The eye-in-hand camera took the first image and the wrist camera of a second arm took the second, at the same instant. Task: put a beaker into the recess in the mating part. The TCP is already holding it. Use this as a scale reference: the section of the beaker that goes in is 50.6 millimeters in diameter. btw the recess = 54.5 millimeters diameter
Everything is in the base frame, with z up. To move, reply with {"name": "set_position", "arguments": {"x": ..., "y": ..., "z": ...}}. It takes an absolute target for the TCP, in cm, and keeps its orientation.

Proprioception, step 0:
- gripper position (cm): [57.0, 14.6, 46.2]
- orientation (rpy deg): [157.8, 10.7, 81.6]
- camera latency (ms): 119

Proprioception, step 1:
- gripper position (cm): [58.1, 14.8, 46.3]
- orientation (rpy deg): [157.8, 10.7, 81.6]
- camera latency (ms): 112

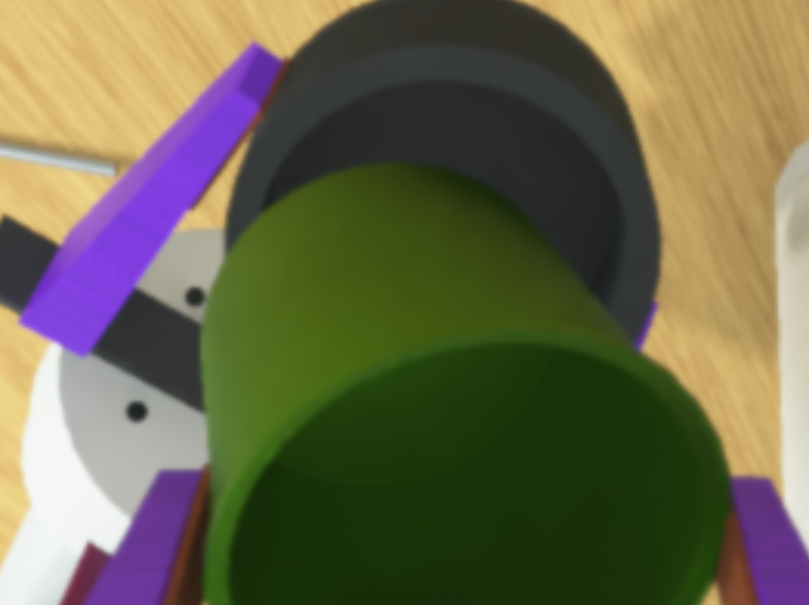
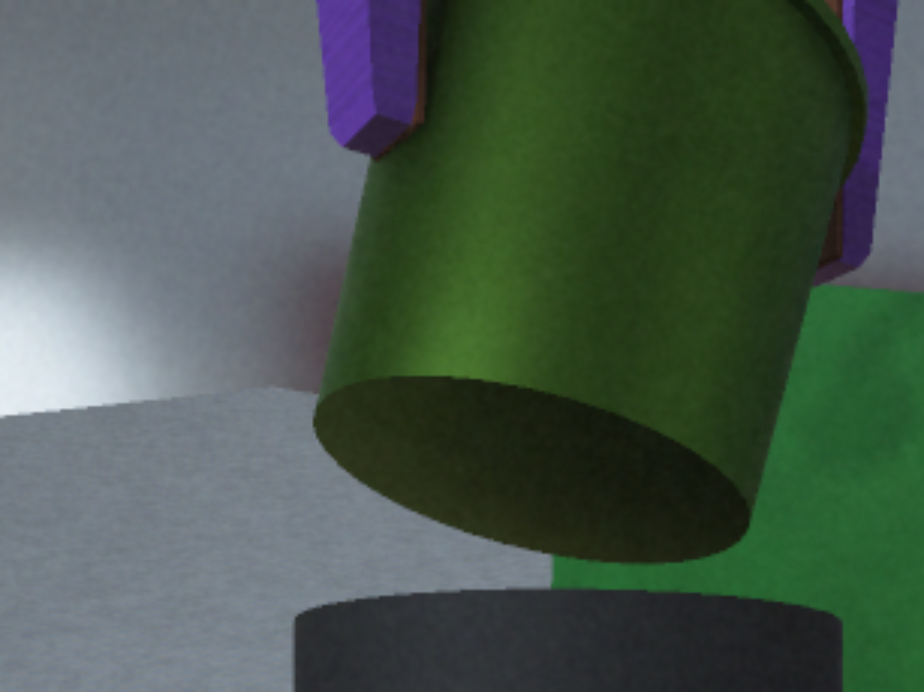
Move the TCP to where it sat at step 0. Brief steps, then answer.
Now at [58.1, 14.8, 46.3]
Move by [-1.1, -0.2, -0.1]
x: 58.1 - 1.1 = 57.0
y: 14.8 - 0.2 = 14.6
z: 46.3 - 0.1 = 46.2
Final answer: {"name": "set_position", "arguments": {"x": 57.0, "y": 14.6, "z": 46.2}}

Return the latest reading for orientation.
[157.8, 10.7, 81.6]
